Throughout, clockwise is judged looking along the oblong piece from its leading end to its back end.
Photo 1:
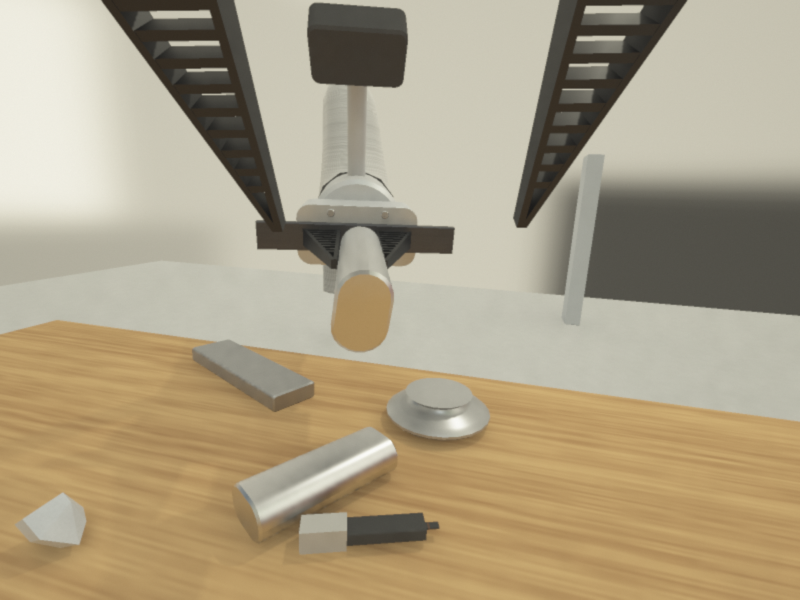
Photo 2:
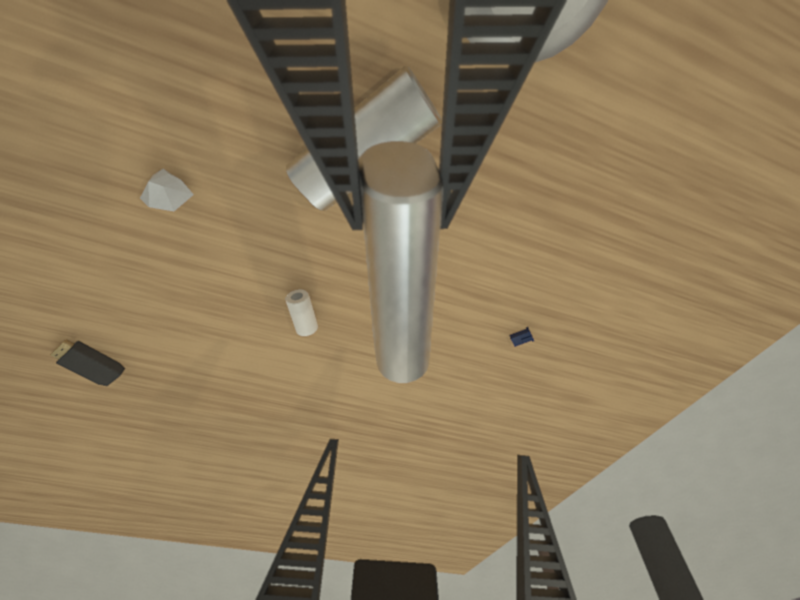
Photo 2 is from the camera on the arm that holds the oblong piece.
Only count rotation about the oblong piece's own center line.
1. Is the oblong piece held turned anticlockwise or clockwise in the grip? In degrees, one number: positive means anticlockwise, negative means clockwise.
-8

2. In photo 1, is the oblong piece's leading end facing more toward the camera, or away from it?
Toward
